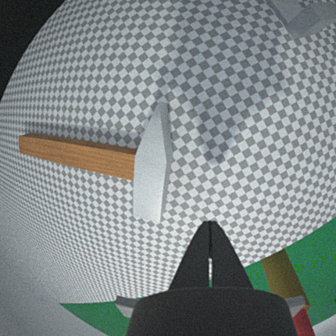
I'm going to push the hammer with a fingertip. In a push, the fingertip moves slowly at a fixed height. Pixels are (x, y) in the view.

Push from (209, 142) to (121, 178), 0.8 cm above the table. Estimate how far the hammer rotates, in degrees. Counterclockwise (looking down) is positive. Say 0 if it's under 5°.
0
